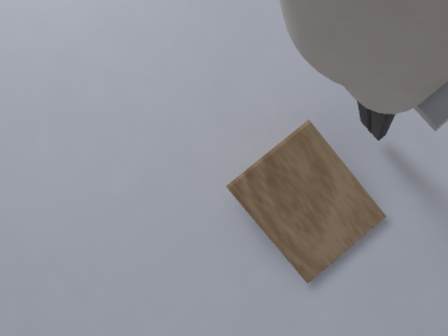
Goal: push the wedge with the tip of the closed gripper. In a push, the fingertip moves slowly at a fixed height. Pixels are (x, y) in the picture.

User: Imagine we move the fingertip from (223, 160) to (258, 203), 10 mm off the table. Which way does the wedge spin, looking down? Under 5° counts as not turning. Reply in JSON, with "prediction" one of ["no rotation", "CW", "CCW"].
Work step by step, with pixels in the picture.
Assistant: In the picture, it goes mostly down.
The center of mass is at (298, 191).
The push's line passes left of the center of mass.
Pushing down, left of the center of mass, turns it counterclockwise.
Answer: {"prediction": "CCW"}
